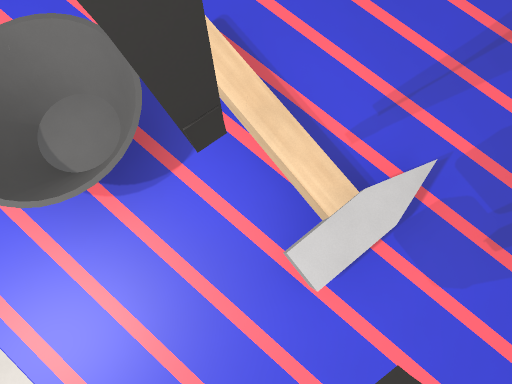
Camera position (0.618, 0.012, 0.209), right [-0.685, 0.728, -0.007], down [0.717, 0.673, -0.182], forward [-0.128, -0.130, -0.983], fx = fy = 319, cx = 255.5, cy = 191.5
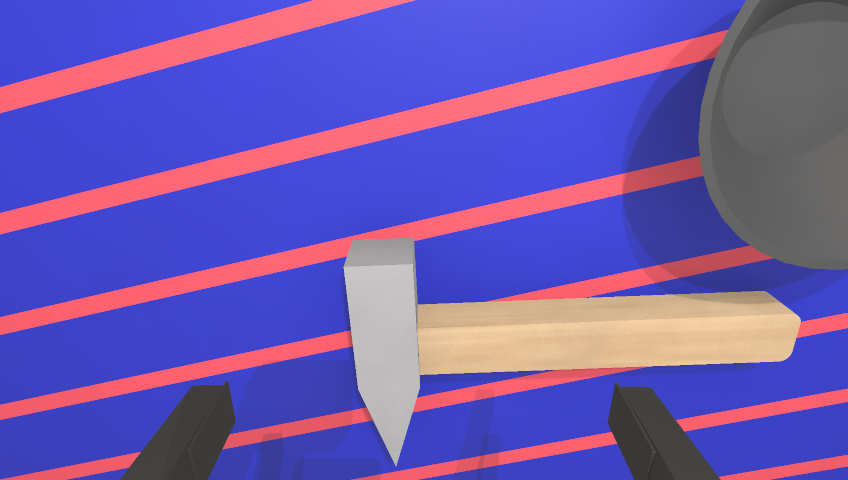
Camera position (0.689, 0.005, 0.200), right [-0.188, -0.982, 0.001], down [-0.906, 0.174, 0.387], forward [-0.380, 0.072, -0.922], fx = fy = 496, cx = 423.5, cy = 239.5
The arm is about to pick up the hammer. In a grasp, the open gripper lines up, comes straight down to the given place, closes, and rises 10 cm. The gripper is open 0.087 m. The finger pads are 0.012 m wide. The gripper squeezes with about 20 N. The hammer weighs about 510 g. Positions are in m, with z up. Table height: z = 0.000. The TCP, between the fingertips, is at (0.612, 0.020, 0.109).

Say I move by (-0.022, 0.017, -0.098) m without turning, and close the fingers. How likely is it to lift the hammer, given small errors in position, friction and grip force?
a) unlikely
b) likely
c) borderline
b

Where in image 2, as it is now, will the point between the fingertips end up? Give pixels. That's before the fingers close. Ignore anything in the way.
(392, 291)

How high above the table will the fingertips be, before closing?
0.011 m
